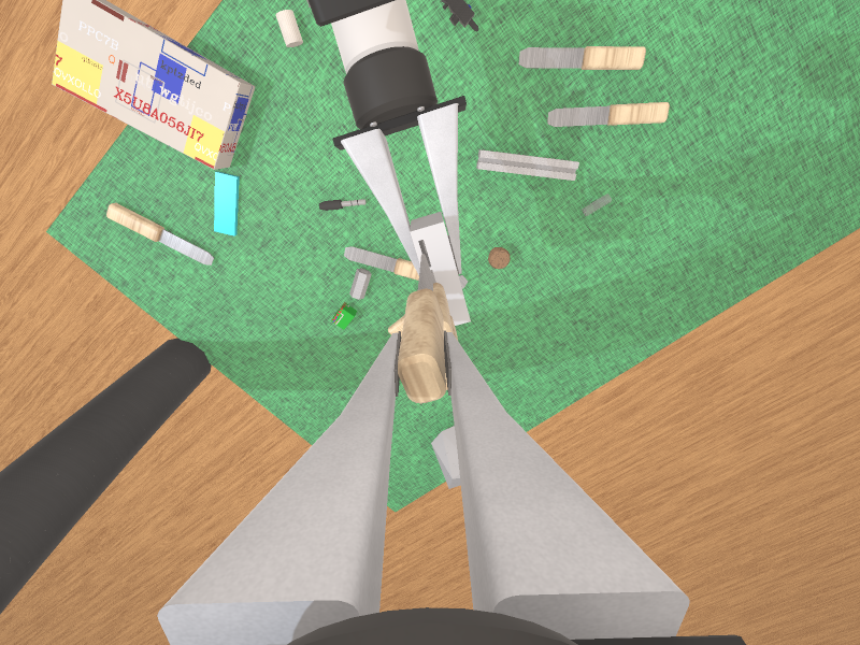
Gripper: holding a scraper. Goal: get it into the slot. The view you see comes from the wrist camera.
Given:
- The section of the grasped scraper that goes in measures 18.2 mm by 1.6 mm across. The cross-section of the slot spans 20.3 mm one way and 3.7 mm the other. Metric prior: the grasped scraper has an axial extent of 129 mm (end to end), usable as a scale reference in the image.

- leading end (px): (427, 263)
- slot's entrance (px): (425, 253)
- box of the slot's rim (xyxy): [418, 239, 431, 268]
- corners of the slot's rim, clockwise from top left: (418, 240), (423, 239), (431, 266), (426, 268)
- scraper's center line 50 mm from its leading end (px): (425, 294)
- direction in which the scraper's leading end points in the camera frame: [0.01, -0.45, 0.90]
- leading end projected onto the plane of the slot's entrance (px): (426, 252)
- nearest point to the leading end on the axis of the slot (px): (425, 265)
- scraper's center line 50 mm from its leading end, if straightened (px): (429, 291)

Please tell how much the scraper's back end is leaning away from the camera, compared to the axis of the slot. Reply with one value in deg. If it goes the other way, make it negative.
+2

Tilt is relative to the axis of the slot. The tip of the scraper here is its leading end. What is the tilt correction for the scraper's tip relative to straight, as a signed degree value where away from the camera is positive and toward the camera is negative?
+2°

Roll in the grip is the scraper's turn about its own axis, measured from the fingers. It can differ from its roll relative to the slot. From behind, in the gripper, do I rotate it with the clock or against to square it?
with

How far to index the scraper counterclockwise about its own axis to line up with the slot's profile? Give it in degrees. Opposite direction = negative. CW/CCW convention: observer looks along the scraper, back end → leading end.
-2

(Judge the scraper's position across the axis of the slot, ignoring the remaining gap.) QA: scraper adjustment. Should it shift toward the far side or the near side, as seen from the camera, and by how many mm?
Far side, 1.3 mm
